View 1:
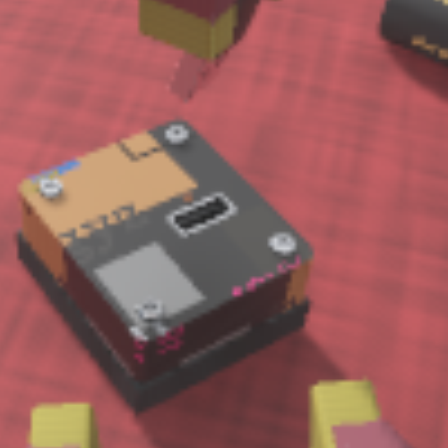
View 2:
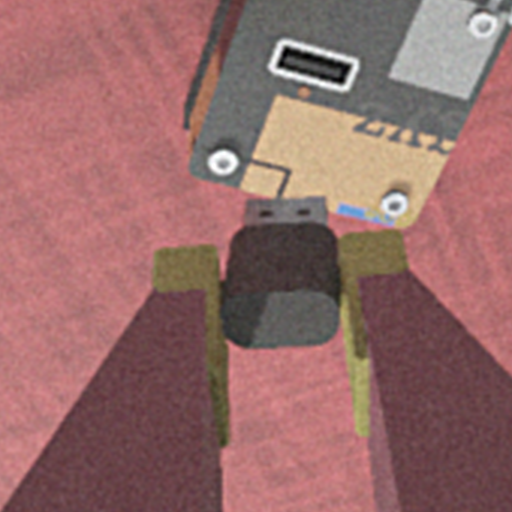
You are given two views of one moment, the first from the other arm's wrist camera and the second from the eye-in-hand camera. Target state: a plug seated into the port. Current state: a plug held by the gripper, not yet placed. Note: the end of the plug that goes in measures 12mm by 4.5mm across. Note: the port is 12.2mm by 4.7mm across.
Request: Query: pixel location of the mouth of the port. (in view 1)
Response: [201, 214]
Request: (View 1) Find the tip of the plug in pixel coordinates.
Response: [193, 82]
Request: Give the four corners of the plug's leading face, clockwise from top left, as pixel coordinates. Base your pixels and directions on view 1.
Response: [167, 90], [200, 63], [218, 75], [186, 103]
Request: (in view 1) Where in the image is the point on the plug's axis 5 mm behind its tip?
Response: [201, 64]
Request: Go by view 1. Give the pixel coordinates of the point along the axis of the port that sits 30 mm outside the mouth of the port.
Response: [214, 102]
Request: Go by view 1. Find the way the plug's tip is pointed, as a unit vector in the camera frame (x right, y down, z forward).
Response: [-0.29, 0.54, 0.79]
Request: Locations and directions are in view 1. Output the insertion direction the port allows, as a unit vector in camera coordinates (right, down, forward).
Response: [-0.06, 0.62, 0.78]
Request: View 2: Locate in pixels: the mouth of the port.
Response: [314, 65]
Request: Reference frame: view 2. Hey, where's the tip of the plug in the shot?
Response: [286, 210]
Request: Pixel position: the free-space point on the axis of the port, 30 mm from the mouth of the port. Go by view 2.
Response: [330, 175]
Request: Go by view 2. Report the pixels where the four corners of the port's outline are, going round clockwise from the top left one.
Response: [283, 43], [354, 63], [344, 87], [274, 68]
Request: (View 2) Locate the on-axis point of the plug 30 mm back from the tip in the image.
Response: [280, 315]
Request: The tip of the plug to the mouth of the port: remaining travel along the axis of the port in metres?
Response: 0.0264 m
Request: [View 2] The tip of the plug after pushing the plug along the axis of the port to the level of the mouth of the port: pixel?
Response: [278, 112]
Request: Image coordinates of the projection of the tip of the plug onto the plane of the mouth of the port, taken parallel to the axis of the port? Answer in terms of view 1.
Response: [184, 179]
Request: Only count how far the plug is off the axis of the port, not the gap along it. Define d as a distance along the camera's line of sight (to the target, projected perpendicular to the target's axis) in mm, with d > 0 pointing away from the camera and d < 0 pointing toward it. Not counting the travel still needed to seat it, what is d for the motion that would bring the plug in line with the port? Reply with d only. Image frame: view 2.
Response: -8.3
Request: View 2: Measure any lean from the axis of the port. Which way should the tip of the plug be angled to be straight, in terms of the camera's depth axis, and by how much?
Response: Toward the camera, 14°
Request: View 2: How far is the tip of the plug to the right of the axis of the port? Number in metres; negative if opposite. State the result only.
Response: -0.0068
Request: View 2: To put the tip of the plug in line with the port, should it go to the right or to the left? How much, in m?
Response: right, 0.0068 m
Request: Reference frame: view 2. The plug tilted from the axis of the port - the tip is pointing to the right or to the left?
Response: right
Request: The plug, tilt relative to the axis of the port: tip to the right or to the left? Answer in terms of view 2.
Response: right
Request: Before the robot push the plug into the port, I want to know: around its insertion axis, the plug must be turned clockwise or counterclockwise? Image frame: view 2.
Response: Clockwise
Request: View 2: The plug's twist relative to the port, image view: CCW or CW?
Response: CCW
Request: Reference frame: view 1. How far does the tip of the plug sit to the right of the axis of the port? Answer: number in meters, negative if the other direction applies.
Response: -0.0045
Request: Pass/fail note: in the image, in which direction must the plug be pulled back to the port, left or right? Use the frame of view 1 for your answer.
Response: Right
